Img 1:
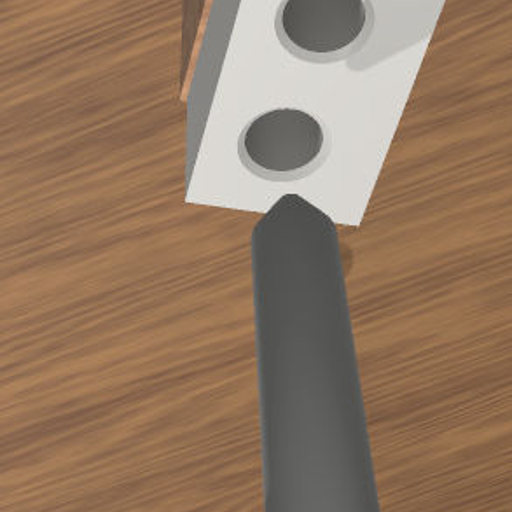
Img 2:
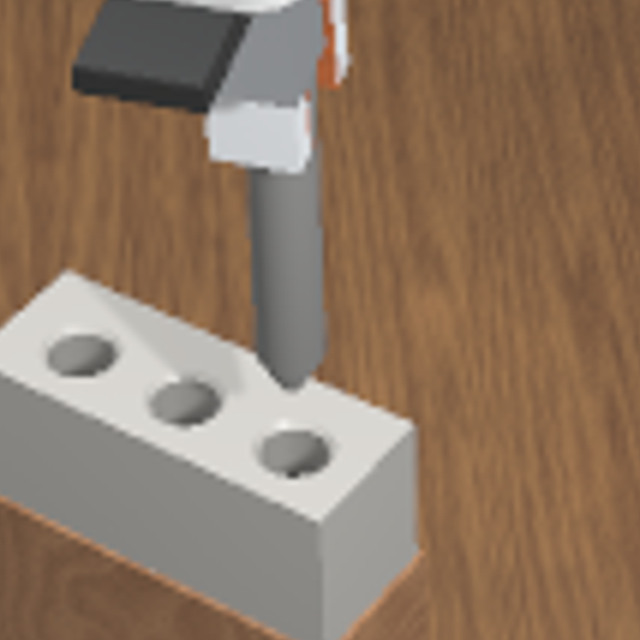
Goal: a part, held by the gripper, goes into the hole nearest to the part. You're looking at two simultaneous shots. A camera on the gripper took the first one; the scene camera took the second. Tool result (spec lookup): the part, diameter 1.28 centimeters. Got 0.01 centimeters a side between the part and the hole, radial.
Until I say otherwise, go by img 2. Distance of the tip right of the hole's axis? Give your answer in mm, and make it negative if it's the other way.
0.0
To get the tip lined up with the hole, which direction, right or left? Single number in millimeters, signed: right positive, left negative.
0.0
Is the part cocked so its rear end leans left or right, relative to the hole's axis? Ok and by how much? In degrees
0°
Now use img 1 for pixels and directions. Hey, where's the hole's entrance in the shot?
(284, 145)
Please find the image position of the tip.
(290, 203)
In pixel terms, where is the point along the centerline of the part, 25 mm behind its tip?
(303, 329)
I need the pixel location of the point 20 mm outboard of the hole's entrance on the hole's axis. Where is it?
(293, 228)
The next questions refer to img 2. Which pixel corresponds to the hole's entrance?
(294, 447)
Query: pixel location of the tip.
(291, 384)
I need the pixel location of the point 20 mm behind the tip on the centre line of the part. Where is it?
(288, 295)
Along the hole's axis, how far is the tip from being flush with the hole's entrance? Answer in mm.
14.5 mm
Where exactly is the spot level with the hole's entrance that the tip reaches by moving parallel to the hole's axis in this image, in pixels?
(294, 448)
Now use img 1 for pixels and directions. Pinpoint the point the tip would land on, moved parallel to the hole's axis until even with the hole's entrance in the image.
(284, 145)
